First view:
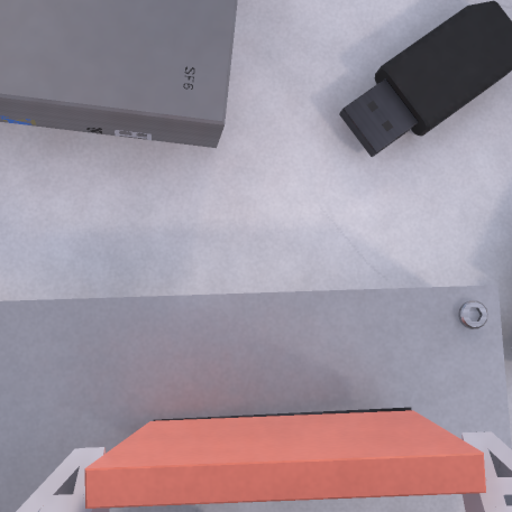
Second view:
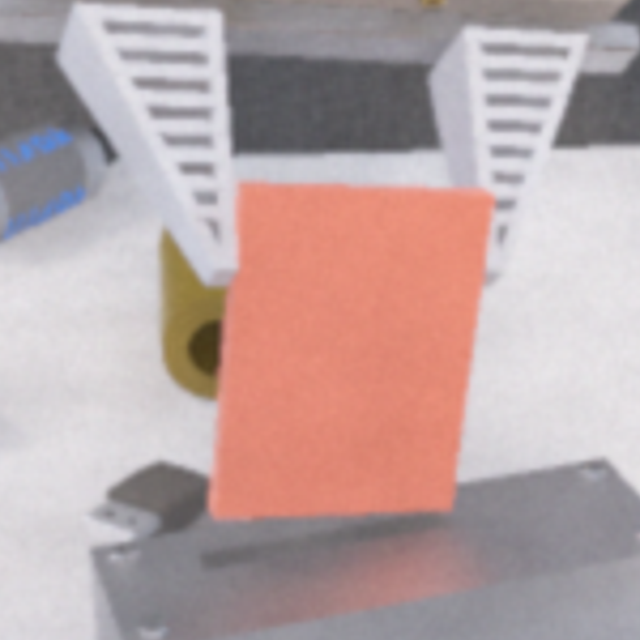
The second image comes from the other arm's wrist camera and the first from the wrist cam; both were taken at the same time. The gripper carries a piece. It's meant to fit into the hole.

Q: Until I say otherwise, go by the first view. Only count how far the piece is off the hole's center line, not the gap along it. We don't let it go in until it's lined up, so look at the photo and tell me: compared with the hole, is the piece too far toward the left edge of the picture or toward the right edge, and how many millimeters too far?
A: Toward the left edge, 1.5 mm
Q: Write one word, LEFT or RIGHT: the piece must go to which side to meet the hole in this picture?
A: RIGHT
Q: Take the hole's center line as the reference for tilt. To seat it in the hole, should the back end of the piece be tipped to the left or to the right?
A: right
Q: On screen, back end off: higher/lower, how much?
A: Lower, 3.4°
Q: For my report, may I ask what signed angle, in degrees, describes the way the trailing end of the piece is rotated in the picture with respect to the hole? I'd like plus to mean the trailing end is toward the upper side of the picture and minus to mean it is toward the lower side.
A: -3.4°
